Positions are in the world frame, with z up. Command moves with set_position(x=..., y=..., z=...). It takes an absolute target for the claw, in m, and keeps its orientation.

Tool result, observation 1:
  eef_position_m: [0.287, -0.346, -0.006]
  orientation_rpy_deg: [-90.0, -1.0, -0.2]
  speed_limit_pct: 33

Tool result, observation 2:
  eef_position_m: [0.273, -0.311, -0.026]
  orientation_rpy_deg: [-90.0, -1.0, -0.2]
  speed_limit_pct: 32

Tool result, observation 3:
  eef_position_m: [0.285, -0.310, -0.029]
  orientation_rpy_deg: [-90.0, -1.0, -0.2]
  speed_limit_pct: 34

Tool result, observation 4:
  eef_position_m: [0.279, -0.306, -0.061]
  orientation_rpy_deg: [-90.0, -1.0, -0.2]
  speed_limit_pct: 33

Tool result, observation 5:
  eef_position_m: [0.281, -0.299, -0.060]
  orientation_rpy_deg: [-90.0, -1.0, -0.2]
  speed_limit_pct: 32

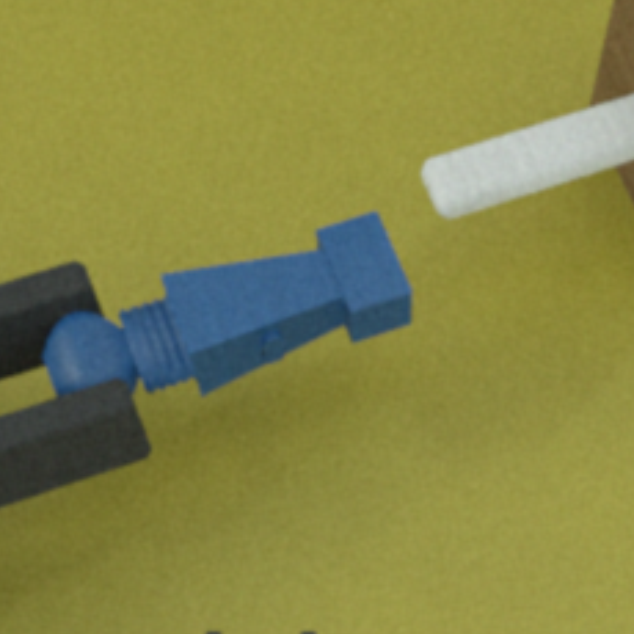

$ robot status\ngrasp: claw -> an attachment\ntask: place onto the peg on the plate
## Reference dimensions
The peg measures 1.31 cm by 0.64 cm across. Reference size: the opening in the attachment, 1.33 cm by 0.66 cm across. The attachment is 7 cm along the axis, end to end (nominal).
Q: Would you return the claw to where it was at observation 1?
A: set_position(x=0.287, y=-0.346, z=-0.006)
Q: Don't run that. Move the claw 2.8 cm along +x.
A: set_position(x=0.309, y=-0.299, z=-0.060)
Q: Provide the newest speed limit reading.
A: 32%
